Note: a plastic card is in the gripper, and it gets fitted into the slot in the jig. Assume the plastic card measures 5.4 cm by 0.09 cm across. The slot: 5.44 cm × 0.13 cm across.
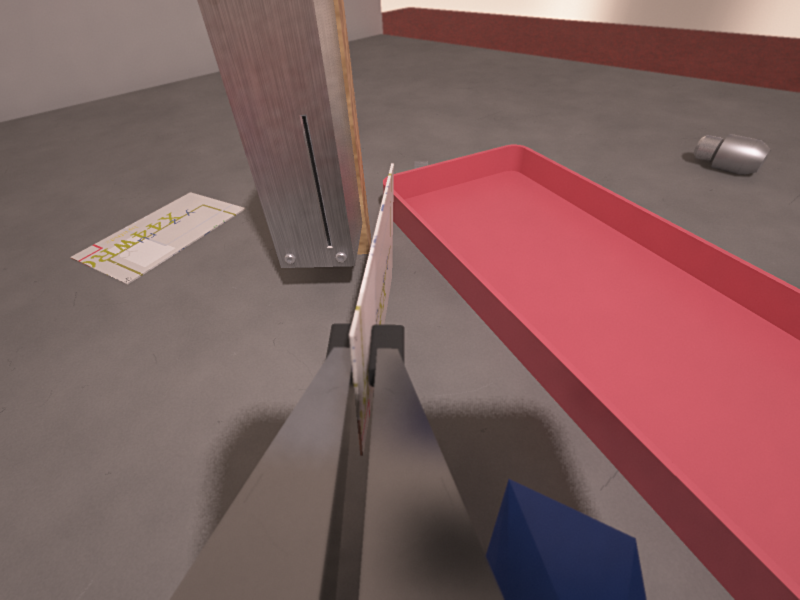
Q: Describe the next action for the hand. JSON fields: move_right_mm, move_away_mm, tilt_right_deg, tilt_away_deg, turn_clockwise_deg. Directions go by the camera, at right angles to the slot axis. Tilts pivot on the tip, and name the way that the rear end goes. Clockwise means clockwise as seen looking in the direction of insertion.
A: {"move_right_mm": -31.7, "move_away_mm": -8.0, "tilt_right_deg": 4, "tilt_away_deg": -1, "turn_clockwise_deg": -4}

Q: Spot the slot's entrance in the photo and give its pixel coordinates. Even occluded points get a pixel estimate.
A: (317,189)

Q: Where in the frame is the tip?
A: (391,226)

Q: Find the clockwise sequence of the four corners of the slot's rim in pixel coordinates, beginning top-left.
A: (301,119), (305,119), (330,244), (327,244)

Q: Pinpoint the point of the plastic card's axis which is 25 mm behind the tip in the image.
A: (384,262)

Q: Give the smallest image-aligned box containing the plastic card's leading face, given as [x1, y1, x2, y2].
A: [390, 166, 393, 274]

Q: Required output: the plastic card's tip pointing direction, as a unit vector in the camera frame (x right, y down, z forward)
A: [0.09, -0.67, 0.73]

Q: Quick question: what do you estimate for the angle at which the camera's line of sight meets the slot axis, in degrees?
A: 30

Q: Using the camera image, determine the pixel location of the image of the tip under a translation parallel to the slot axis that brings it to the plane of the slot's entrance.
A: (391,224)

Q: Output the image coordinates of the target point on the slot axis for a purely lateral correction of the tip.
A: (317,190)

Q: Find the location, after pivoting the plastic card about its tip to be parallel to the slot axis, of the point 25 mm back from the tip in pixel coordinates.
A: (389,262)
